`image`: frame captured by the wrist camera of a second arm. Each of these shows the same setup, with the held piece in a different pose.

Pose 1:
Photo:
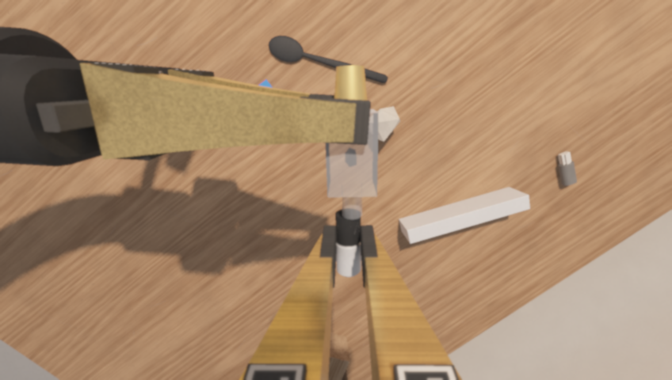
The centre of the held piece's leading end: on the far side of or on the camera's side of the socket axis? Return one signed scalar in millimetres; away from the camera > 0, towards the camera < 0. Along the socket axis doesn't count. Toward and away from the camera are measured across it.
-4
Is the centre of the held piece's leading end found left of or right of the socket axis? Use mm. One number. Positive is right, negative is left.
+2
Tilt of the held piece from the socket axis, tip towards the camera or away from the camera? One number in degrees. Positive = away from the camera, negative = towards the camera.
-2

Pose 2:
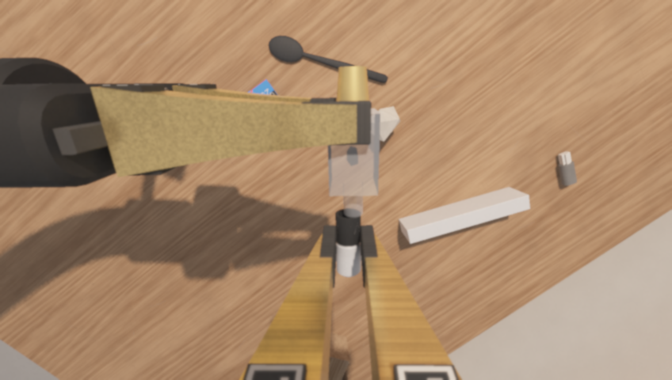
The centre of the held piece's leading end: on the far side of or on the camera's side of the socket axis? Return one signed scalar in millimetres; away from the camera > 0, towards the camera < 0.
0
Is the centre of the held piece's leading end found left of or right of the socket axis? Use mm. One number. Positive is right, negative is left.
+3
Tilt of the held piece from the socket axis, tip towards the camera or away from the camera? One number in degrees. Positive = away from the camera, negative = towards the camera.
0

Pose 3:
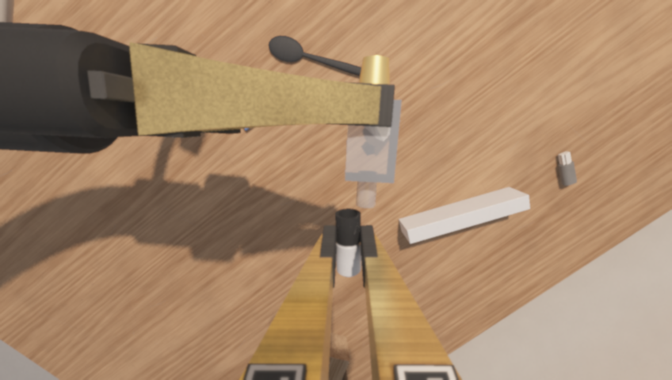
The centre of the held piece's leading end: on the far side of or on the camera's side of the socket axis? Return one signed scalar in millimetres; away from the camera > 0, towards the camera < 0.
0
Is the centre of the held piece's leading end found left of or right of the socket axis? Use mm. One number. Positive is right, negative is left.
+10
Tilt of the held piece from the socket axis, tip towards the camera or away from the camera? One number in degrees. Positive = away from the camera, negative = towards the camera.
-8

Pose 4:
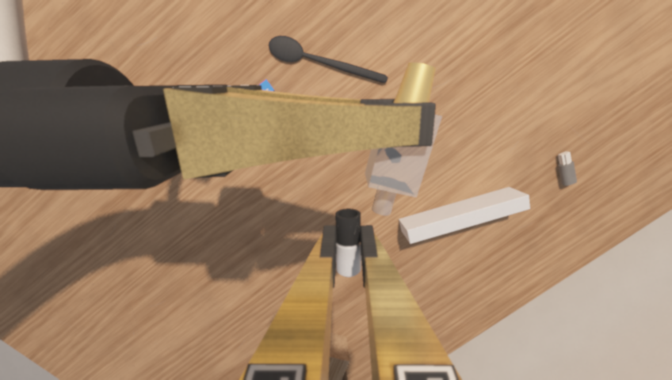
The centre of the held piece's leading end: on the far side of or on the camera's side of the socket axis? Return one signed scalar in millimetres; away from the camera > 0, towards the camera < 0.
-2
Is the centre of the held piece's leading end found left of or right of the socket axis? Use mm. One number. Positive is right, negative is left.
+19
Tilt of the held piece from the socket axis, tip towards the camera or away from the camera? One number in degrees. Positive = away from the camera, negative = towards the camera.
-4

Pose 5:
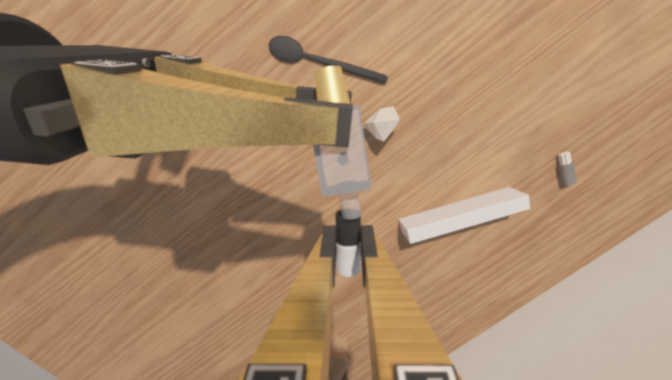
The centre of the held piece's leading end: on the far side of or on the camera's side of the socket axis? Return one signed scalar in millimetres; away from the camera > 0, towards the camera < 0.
-7
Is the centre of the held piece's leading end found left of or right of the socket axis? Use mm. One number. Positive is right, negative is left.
+2
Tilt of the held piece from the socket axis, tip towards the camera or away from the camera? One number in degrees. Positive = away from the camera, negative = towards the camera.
-9

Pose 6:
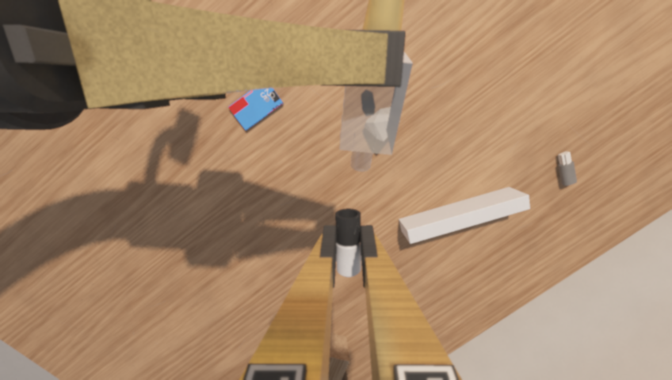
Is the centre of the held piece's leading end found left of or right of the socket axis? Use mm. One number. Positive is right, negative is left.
+7
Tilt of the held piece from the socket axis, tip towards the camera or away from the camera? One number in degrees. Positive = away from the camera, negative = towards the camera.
+16

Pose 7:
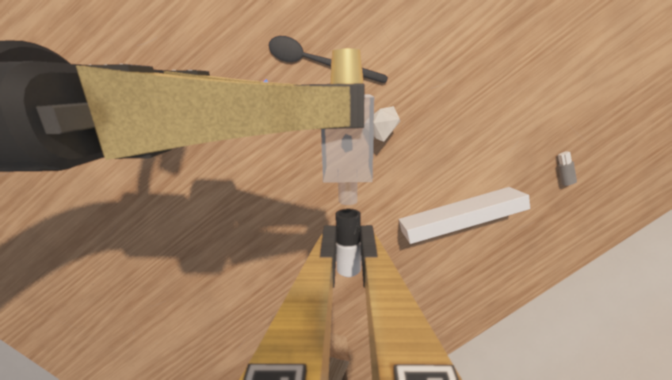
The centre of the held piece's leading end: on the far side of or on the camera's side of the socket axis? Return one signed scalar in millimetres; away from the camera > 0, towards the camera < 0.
0
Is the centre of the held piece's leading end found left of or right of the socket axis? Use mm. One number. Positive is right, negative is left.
0
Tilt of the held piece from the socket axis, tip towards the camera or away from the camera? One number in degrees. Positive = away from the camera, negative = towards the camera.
0

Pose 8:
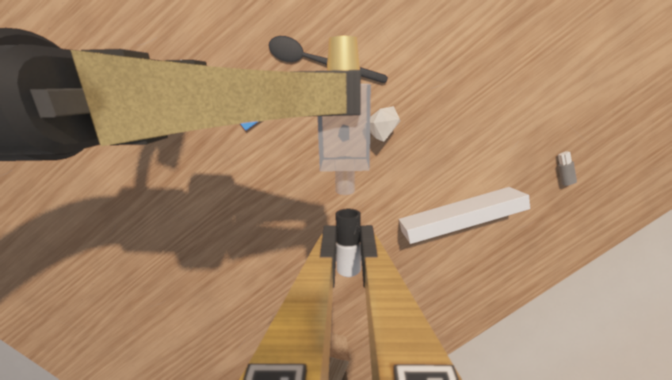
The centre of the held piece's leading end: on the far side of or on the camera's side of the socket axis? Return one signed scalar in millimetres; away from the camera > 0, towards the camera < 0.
+2
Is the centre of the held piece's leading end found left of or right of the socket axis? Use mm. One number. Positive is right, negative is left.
-2
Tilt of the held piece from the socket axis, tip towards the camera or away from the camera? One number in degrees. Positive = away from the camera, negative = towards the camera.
0
